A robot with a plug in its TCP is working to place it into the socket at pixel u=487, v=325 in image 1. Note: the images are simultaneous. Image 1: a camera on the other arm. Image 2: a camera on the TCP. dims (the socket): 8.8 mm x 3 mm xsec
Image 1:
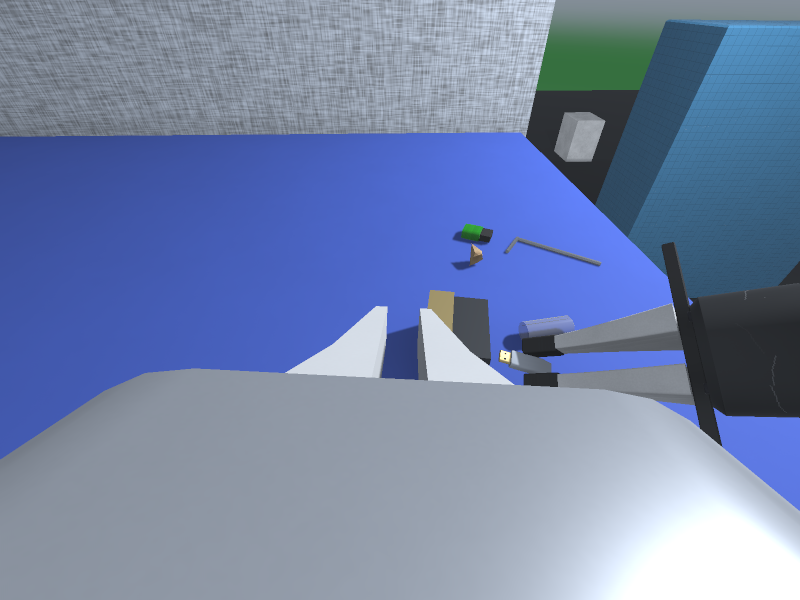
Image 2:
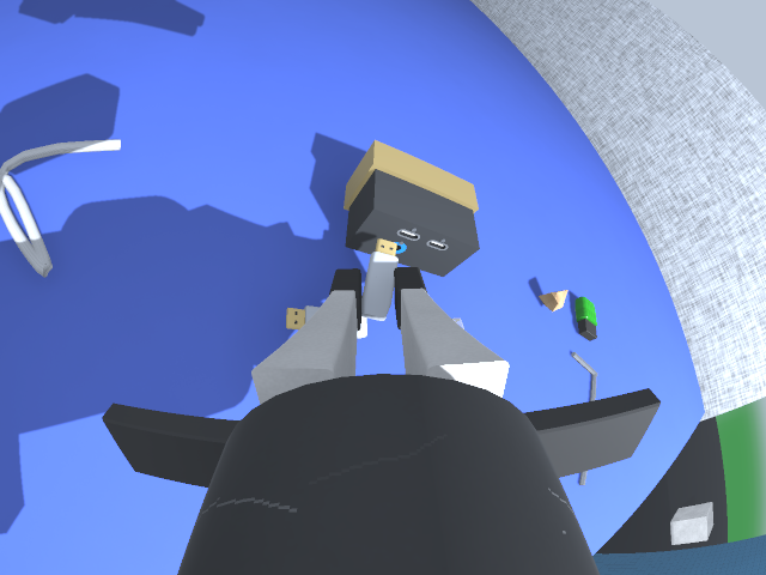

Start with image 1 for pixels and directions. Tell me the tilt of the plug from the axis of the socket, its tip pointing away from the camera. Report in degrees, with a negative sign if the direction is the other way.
-4.0
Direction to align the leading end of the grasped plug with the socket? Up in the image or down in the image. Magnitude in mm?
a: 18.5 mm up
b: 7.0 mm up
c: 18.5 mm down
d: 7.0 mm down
a
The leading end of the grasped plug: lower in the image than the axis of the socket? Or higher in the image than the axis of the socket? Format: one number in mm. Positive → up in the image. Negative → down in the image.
-18.5
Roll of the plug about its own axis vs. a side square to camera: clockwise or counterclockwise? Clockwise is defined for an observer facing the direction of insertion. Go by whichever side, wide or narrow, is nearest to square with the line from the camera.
clockwise
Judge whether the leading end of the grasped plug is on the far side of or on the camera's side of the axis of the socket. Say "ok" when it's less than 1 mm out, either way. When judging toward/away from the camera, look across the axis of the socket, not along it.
camera's side
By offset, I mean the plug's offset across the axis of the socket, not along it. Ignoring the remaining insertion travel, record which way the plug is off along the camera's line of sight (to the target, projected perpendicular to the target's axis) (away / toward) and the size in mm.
Toward, 16.9 mm
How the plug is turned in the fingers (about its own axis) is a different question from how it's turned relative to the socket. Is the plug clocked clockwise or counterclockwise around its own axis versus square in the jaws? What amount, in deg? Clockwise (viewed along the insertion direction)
14.8 degrees clockwise
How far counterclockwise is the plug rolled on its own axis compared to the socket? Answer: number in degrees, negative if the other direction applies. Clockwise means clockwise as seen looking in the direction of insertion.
+12.2
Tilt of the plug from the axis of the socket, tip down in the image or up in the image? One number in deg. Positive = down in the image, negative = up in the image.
-9.9
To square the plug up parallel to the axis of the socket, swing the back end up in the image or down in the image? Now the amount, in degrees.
9.9 degrees up
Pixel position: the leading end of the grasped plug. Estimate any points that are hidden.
(499, 355)
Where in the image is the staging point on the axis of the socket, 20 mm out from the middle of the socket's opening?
(516, 328)
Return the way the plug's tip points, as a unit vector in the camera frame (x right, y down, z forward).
[-0.96, -0.27, 0.04]
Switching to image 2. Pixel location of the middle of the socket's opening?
(437, 245)
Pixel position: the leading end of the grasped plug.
(387, 241)
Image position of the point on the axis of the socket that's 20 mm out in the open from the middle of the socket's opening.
(440, 284)
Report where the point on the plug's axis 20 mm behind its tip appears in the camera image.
(379, 286)
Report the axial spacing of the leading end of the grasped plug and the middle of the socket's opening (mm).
6.9
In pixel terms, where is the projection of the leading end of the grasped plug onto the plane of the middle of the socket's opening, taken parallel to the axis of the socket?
(387, 228)
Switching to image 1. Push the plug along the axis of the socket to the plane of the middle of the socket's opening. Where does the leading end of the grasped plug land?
(488, 354)
